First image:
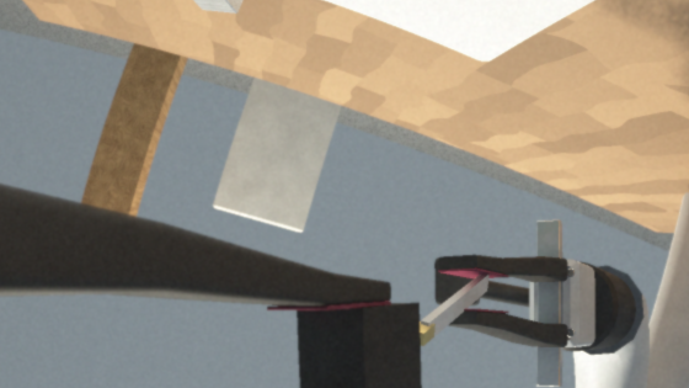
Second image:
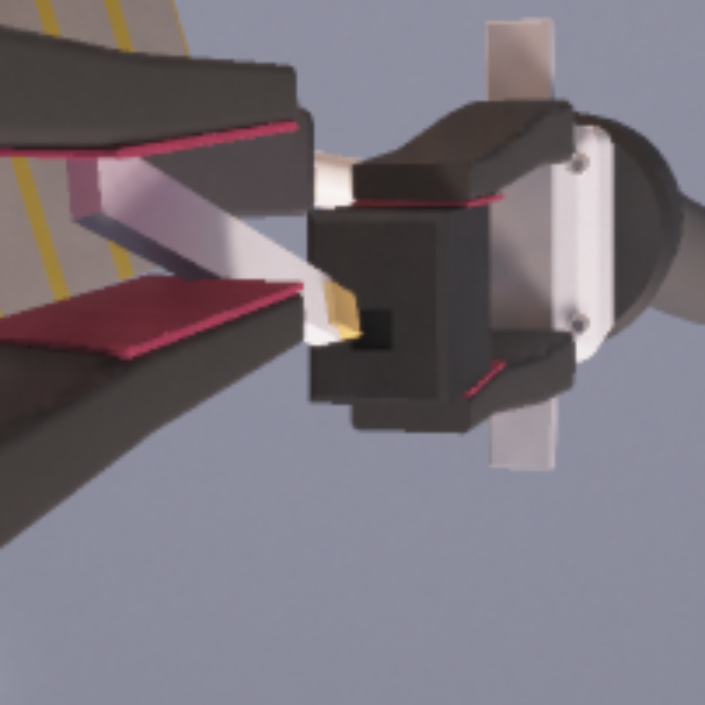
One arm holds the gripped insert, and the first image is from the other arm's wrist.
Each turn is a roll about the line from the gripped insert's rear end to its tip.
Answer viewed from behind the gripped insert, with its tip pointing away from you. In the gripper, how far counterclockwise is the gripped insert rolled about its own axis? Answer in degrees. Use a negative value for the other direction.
16
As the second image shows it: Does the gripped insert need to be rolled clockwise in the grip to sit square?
yes
